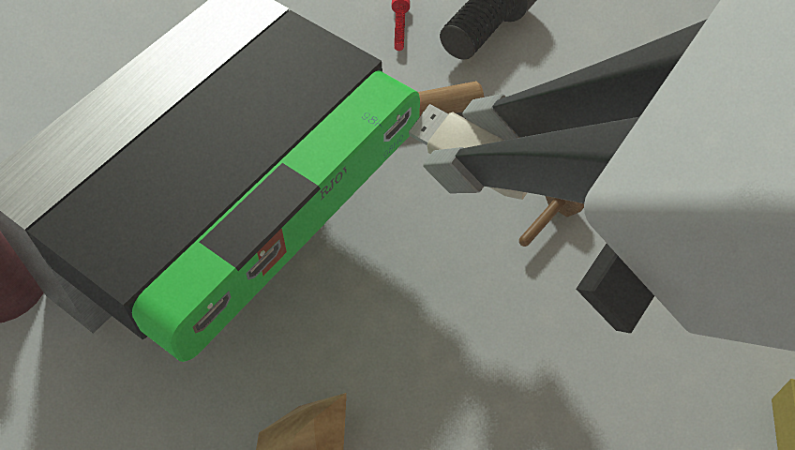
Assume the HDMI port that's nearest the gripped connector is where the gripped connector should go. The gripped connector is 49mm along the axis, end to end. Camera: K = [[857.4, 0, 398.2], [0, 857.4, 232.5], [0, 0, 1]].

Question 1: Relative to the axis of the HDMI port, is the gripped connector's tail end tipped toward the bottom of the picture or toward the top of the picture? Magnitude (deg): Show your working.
Leading end at x=419, y=120
20 mm back along its center line: x=464, y=145
If it were straight, that would be at x=463, y=146
The difference has a component of 0.8 px toward the top of the picture
At about 2.76 px/mm, that's 0.8 / 2.76 = 0.3 mm
Its tail end leans asin(0.3 / 20) = 1° that way, so its leading end points toward the bottom of the picture
So: up, 1°

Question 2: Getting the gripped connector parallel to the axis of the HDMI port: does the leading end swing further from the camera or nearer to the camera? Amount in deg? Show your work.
If it were straight, the gripped connector would be seen about 68° from end-on
It's seen about 70° from end-on
Its tail end leans 70 - 68 = 2° further from the camera, so its leading end points nearer to the camera
So: further, 2°

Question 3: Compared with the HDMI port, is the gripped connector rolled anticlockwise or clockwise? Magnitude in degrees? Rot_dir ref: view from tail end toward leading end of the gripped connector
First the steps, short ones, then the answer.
Across its leading end, its midline runs from x=408, y=134 to x=429, y=106
Matched to the HDMI port, that would run from x=408, y=132 to x=429, y=109
So it's rolled about 11° anticlockwise
So: anticlockwise, 11°

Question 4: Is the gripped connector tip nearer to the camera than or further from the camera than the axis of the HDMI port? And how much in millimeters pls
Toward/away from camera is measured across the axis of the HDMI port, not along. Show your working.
Leading end at x=419, y=120, HDMI port at x=397, y=126
Gap along the axis ≈ 3.7 mm
Pushed straight in, it lands at x=411, y=116
Its miss has a component of 6.9 px further from the camera
Scale that way ≈ 1.04 px/mm
Offset = 6.9 / 1.04 = 6.6 mm
So: further, 6.6 mm
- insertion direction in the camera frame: [-0.80, -0.51, 0.33]
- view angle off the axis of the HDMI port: 67°
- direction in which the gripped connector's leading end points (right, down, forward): [-0.82, -0.50, 0.29]
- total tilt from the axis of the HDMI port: 3°
